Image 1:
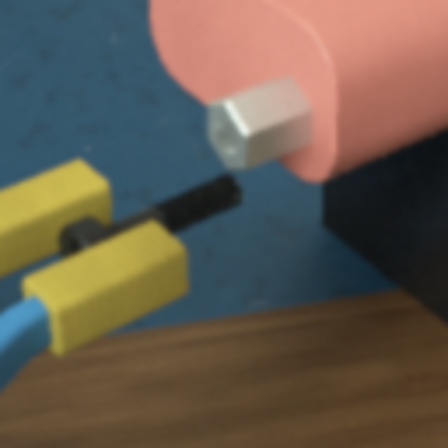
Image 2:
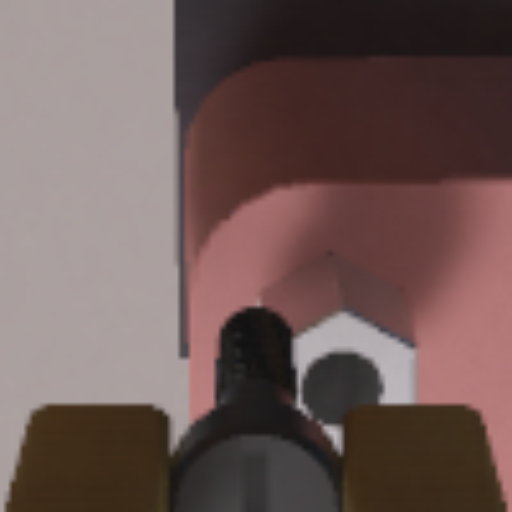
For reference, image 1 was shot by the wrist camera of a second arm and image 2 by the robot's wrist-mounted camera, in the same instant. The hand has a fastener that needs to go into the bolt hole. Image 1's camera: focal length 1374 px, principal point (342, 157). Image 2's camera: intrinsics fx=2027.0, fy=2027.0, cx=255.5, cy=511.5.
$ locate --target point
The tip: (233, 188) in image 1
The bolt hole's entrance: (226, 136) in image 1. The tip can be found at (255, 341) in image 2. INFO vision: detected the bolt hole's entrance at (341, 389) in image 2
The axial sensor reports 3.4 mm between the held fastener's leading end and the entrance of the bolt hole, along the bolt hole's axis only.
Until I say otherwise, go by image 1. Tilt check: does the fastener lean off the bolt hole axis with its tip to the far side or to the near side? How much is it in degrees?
Far side, 1.8 degrees
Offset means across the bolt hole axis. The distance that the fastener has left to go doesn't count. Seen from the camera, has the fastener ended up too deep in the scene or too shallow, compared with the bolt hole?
Too shallow
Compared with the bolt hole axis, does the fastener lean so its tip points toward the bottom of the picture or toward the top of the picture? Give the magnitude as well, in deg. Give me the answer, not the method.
Up, 1.5 degrees
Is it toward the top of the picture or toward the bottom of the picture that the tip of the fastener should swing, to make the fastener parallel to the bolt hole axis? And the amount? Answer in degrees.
Down, 1.5 degrees
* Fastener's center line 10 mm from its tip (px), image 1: (184, 210)
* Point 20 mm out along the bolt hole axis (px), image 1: (124, 175)
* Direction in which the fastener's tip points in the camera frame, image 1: [0.76, -0.35, 0.55]
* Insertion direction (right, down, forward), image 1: [0.78, -0.33, 0.53]
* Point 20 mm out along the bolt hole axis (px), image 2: (364, 493)
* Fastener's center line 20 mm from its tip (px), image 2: (255, 443)
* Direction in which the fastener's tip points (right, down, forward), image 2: [0.00, -0.42, 0.91]
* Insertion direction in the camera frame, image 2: [-0.04, -0.42, 0.91]
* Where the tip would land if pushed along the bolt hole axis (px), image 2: (254, 326)
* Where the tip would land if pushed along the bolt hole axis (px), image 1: (250, 181)
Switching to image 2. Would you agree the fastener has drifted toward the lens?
Yes
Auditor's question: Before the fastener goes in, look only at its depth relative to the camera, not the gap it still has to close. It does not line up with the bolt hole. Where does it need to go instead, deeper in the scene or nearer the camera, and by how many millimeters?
Deeper in the scene, 6 mm
